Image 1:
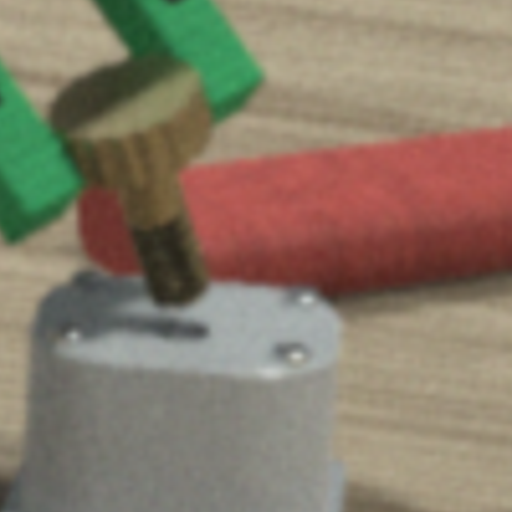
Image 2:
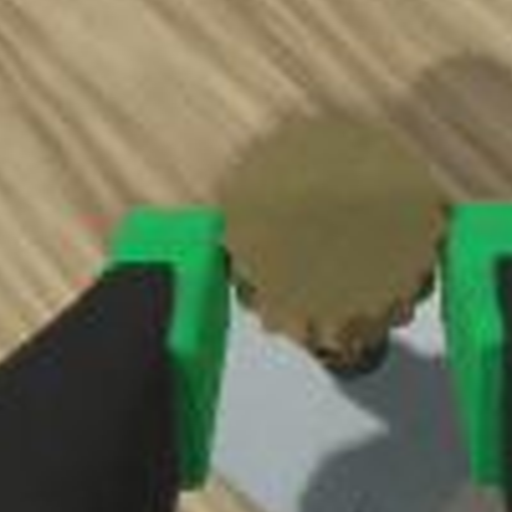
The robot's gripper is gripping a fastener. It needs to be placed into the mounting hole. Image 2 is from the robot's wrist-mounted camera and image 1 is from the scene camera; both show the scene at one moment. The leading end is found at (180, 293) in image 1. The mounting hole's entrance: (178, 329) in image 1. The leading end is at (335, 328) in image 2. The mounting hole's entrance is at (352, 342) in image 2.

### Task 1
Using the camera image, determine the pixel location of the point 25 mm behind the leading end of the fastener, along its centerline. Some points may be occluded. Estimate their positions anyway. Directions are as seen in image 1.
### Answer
(130, 123)
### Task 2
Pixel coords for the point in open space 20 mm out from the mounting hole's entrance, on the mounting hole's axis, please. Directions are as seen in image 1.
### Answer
(187, 176)
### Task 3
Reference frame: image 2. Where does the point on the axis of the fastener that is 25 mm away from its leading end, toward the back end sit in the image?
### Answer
(332, 233)
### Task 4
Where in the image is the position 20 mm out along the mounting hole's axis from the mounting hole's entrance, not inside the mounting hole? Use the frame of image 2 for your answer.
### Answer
(272, 283)
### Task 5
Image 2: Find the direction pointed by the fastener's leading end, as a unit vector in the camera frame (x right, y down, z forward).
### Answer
[0.02, 0.41, 0.91]
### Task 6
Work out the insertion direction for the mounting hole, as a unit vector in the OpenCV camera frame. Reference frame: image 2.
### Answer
[0.39, 0.35, 0.85]
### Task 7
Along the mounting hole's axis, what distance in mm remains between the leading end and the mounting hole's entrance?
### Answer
5 mm
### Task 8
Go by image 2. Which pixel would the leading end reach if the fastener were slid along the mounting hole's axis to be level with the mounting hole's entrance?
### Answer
(352, 341)
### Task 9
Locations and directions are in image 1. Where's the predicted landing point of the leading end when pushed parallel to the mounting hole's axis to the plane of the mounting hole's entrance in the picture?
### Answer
(178, 330)
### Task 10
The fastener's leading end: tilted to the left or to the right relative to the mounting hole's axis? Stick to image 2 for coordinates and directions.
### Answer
left
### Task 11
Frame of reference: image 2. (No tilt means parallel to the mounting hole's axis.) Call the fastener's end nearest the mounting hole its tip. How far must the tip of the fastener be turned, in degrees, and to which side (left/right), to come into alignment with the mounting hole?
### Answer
22 degrees, right
